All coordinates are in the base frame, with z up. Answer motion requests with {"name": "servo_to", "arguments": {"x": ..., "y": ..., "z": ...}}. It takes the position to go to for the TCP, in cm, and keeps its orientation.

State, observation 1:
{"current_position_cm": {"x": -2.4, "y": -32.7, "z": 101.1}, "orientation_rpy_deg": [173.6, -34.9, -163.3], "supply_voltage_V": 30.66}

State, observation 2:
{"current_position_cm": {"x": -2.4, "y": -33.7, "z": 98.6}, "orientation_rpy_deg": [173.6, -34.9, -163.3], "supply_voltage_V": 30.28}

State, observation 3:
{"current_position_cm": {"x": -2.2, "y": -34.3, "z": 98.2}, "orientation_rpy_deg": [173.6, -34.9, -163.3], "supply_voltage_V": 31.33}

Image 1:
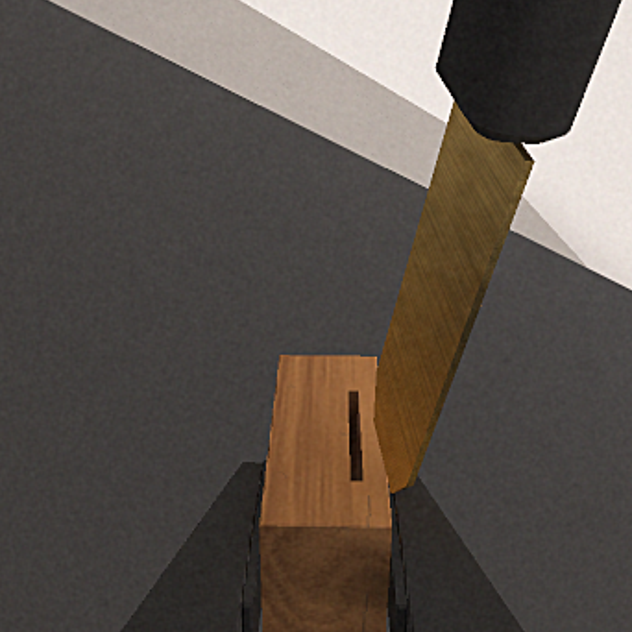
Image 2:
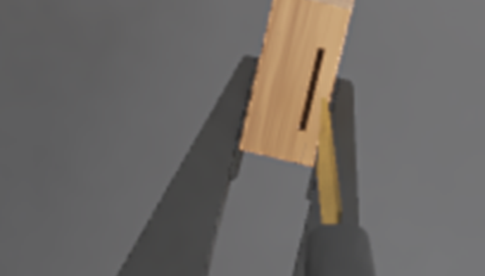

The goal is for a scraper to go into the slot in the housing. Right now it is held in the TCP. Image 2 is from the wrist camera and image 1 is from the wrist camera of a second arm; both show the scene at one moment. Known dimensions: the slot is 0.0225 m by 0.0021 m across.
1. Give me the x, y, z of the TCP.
{"x": -2.2, "y": -34.3, "z": 98.2}
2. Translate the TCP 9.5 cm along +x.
{"name": "servo_to", "arguments": {"x": 7.3, "y": -34.3, "z": 98.2}}
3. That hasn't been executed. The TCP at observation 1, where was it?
{"x": -2.4, "y": -32.7, "z": 101.1}
